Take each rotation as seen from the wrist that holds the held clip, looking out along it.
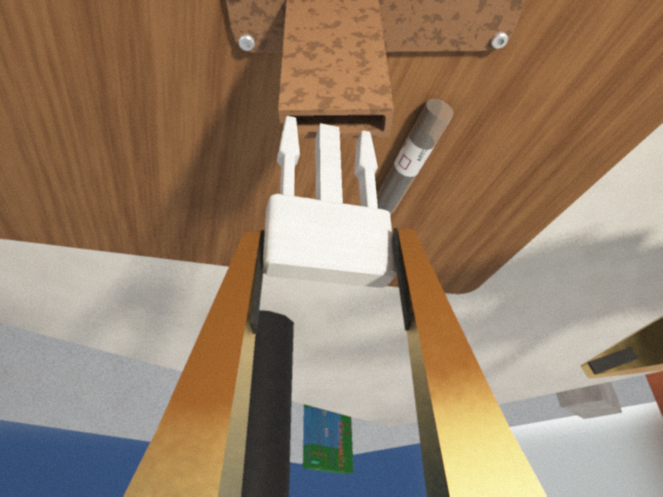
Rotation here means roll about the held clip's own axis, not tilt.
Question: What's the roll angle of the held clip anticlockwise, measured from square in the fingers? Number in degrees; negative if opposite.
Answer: -16
